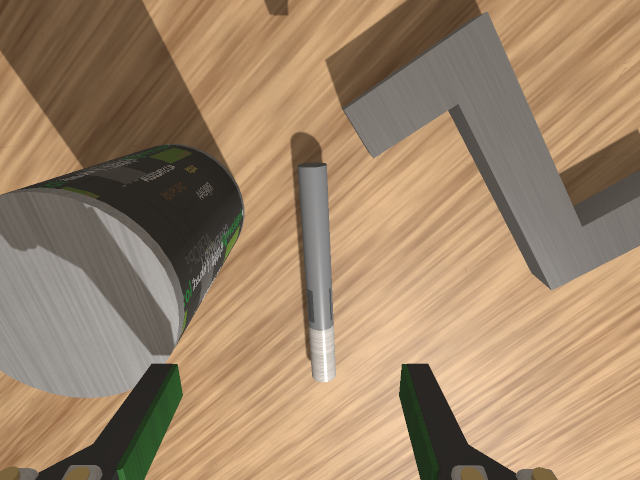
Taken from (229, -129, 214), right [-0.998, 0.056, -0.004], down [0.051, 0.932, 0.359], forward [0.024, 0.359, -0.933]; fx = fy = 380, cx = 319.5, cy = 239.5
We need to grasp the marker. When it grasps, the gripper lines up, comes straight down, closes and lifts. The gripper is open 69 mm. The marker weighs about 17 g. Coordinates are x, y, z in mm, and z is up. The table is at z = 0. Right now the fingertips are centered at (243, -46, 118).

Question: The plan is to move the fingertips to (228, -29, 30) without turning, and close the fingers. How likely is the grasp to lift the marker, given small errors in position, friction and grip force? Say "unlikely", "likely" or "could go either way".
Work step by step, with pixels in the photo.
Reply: Open fingertips: (269, 290) and (395, 290)
Their height above the table: 30 mm
Way in: clear.
Between the pads: nothing. They close 14 mm short of it.
Answer: unlikely

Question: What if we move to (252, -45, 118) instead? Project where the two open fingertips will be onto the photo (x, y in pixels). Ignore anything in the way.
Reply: (154, 384) and (372, 384)

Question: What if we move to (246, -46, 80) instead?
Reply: (206, 313) and (375, 313)

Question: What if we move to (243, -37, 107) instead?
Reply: (197, 376) and (393, 376)
